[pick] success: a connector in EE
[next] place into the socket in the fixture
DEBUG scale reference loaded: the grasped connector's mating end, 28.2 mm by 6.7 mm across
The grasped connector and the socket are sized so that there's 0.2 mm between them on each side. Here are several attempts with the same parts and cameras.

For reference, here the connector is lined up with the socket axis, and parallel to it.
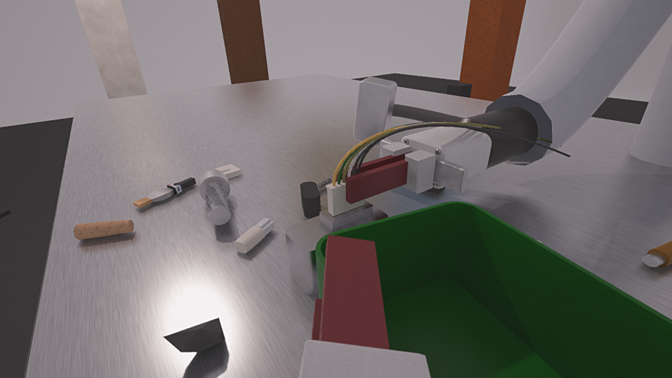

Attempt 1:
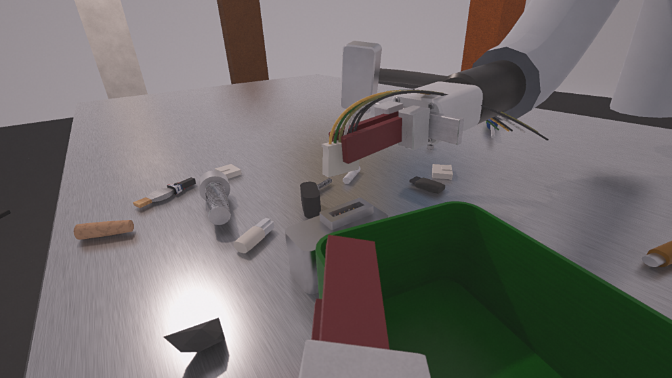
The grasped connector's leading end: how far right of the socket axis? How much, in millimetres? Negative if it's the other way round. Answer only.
-3

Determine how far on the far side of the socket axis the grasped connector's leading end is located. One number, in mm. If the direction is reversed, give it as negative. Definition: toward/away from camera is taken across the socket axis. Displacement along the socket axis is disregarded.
5

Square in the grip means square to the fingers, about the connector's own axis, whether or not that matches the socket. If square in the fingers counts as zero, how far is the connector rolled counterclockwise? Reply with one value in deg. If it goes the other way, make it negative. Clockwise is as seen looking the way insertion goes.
0

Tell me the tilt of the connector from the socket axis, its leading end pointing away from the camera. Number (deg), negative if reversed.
-3
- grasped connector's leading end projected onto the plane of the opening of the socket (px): [342, 205]
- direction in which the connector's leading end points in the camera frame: [-0.02, 0.91, 0.41]
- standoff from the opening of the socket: 28 mm

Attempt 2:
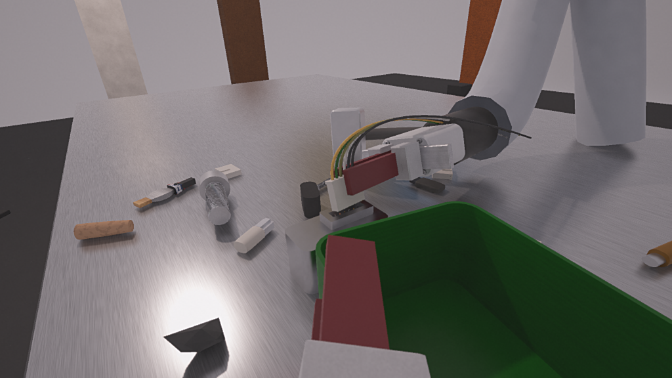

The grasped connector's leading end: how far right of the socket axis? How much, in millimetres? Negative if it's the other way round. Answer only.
2

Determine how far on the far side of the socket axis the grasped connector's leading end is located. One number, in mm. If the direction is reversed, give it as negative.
1

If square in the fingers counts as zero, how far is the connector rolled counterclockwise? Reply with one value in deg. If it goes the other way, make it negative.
0

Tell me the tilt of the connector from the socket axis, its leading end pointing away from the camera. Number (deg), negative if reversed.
-13
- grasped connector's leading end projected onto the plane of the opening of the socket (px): [349, 207]
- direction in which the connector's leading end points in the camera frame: [0.20, 0.95, 0.23]
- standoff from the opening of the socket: 3 mm

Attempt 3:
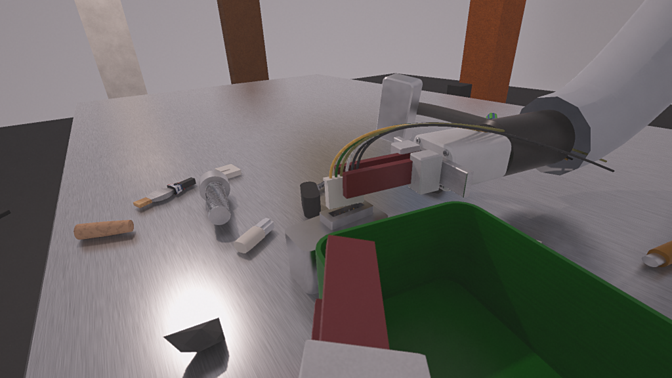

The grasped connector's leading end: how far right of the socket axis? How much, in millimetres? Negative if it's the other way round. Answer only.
-1

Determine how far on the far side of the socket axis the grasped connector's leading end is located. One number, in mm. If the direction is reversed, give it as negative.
2

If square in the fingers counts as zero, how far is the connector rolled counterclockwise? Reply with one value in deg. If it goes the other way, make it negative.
0

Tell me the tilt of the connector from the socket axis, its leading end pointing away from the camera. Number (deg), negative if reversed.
-6
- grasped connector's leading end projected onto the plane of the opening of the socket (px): [345, 207]
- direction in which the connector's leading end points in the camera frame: [0.05, 0.93, 0.35]
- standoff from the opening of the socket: 3 mm

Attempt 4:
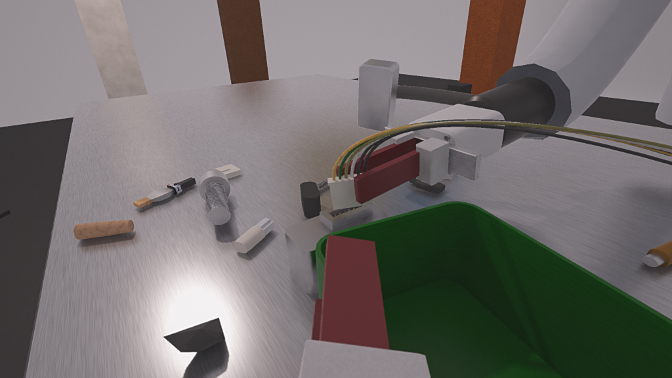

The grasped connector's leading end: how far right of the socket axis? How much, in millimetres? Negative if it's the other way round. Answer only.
4

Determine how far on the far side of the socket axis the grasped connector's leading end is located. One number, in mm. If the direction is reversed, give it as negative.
-6

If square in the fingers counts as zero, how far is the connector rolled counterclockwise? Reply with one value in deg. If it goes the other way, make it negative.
-30

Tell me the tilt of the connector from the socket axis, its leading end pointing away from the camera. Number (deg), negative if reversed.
4
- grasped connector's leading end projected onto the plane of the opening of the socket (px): [352, 213]
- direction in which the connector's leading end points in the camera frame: [0.13, 0.86, 0.50]
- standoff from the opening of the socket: 7 mm

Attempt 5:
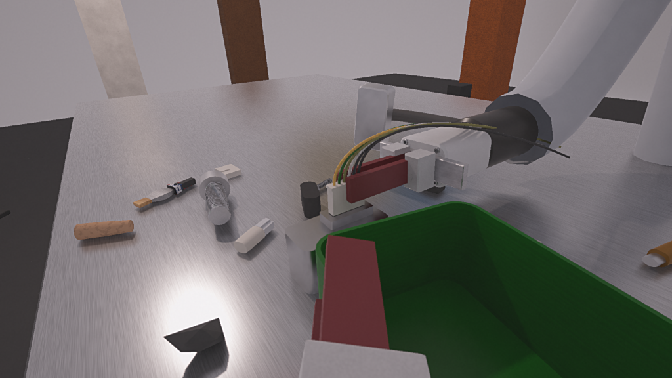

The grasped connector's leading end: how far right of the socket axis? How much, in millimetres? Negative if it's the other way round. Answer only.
0

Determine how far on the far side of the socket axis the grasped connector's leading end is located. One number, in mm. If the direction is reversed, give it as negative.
0

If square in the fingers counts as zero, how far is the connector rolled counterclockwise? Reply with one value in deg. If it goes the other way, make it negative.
0

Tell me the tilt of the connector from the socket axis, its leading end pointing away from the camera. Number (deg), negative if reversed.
0
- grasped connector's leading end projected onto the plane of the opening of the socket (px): [346, 208]
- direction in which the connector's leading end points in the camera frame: [0.03, 0.89, 0.45]
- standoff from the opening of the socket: 0 mm

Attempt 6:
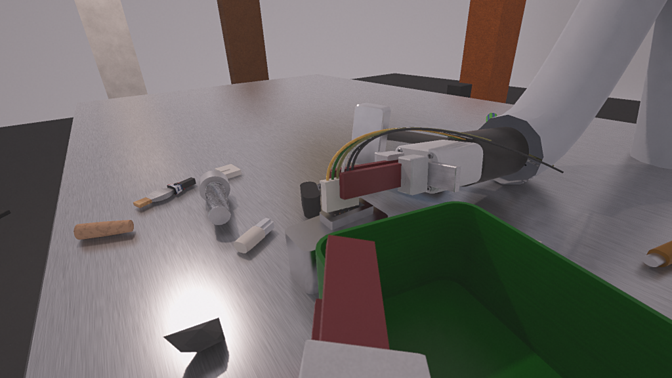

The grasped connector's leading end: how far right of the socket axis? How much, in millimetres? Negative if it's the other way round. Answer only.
-4

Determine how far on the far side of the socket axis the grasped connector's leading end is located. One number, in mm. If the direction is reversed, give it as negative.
-2

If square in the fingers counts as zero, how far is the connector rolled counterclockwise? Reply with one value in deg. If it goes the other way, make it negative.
0

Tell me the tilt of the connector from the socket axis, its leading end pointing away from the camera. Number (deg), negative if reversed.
-11
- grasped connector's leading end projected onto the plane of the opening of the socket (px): [340, 210]
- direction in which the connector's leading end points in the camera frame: [0.03, 0.96, 0.27]
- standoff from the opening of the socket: 2 mm

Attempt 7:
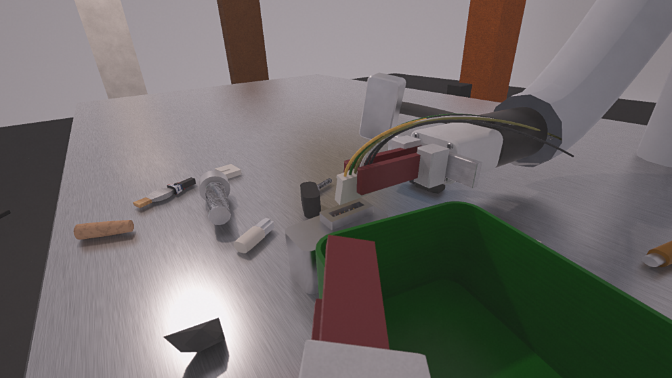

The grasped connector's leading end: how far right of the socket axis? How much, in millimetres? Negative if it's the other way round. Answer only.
5

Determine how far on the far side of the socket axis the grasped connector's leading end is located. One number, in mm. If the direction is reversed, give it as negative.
0

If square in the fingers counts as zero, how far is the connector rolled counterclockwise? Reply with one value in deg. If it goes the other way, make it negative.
0

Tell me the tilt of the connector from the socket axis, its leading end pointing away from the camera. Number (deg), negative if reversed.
12
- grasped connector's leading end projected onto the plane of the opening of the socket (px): [353, 208]
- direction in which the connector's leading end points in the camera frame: [-0.10, 0.77, 0.62]
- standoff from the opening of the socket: 10 mm
